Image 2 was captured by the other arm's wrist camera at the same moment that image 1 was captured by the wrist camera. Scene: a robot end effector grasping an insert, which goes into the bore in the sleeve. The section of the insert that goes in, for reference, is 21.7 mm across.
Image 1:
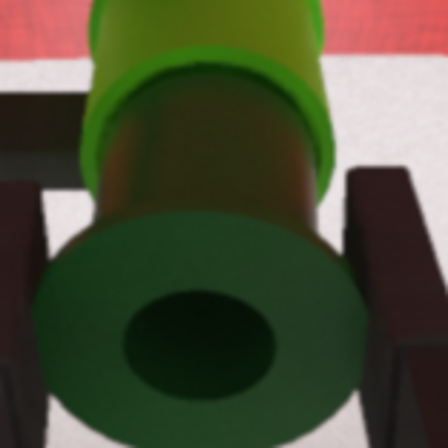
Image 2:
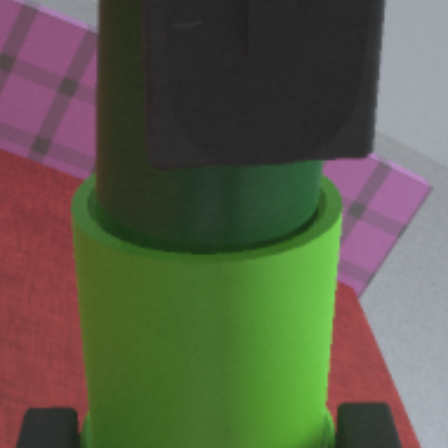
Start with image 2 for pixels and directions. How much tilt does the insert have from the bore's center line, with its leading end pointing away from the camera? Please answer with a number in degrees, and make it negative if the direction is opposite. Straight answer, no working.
+2.3
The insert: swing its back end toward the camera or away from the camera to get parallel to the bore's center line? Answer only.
away
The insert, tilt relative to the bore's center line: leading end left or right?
left
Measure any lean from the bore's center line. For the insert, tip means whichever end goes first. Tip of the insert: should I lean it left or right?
Right.
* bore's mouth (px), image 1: [208, 159]
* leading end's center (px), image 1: [208, 164]
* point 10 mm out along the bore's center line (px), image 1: [209, 214]
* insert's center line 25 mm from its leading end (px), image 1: [200, 329]
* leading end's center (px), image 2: [206, 189]
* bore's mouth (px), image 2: [206, 196]
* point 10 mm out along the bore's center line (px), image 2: [208, 101]
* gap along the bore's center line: 0.9 mm
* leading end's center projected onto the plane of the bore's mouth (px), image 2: [206, 197]
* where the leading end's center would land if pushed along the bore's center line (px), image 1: [208, 159]
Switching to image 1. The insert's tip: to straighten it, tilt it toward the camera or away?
Away, by 2.7°.
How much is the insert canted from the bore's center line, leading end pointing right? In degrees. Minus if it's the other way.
+2.6
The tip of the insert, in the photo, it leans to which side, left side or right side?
right
